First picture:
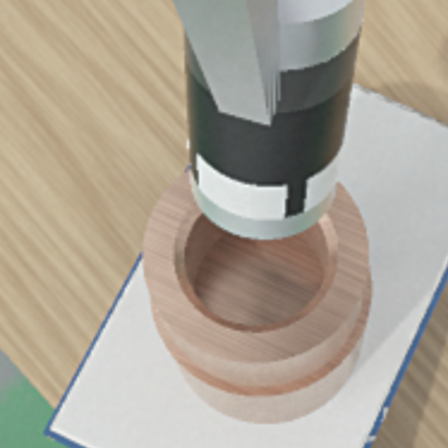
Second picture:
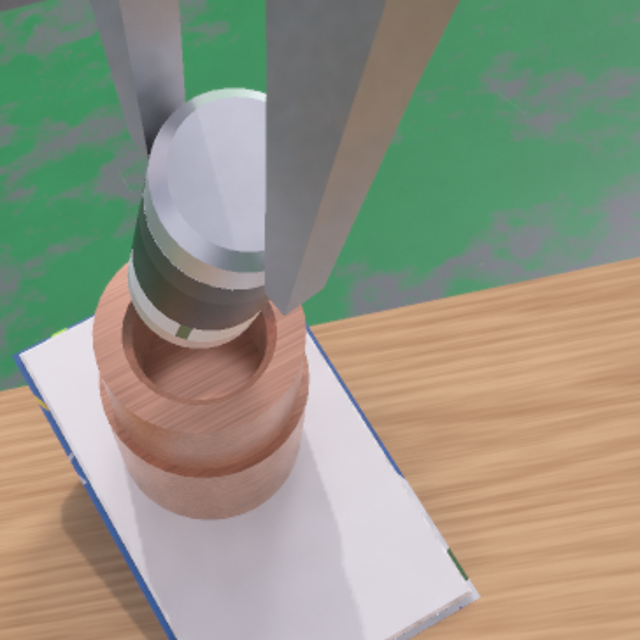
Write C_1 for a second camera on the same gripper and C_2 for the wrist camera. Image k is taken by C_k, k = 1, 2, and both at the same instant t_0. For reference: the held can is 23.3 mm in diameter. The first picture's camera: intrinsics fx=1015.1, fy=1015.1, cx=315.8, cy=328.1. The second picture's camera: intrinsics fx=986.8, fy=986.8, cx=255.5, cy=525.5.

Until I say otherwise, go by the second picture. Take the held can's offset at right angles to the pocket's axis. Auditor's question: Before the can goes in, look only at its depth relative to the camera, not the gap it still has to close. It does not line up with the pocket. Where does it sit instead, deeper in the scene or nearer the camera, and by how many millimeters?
Nearer the camera, 3.4 mm

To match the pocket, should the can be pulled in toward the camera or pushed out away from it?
Pushed out

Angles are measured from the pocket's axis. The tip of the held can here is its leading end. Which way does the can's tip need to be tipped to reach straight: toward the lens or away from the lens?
Toward the lens, by 13.1°.

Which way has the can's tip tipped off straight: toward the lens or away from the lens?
Away from the lens, by 13.1°.

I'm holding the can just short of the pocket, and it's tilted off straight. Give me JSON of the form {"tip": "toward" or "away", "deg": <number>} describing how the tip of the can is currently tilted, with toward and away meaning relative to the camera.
{"tip": "away", "deg": 13.1}

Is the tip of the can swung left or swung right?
It's swung left.
